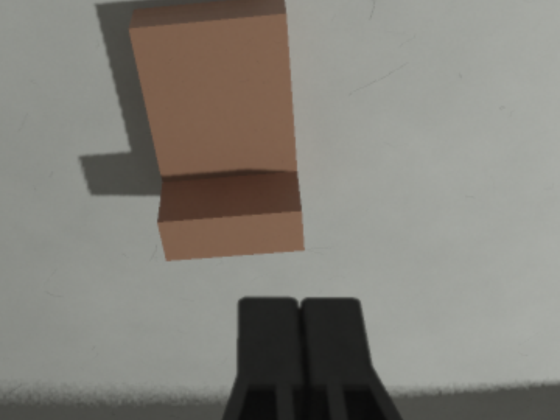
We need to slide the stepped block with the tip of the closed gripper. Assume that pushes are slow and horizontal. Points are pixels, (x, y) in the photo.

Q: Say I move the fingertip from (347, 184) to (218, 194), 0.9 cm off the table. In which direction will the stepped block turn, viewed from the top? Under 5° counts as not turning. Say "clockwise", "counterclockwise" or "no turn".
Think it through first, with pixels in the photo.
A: In the photo, it goes mostly left.
The center of mass is at (225, 143). Projected to the push's height, it's at (225, 137).
The push's line passes below the center of mass.
Pushing left, below the center of mass, turns it clockwise.
Answer: clockwise
